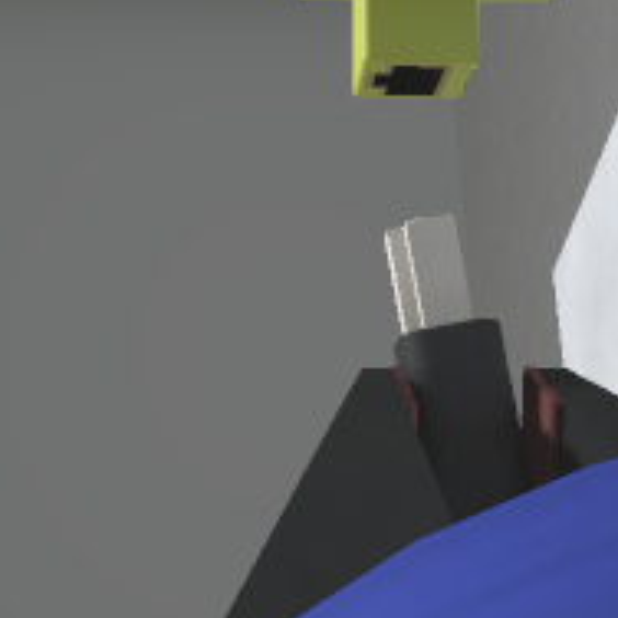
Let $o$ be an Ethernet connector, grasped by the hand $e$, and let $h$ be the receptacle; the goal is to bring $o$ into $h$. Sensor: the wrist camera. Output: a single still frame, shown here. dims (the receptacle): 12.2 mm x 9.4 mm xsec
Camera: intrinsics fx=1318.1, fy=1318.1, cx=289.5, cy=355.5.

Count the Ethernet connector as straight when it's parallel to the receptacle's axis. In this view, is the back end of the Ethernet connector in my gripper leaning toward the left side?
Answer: No

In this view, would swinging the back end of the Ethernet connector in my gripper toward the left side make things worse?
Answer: No

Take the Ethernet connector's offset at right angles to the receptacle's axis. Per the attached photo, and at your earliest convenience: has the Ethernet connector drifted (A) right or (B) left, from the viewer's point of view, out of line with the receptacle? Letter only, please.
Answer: A

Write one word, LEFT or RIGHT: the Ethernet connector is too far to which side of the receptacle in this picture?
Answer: RIGHT

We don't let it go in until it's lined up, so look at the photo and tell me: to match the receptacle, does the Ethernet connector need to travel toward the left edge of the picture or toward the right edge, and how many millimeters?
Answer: Toward the left edge, 1.2 mm
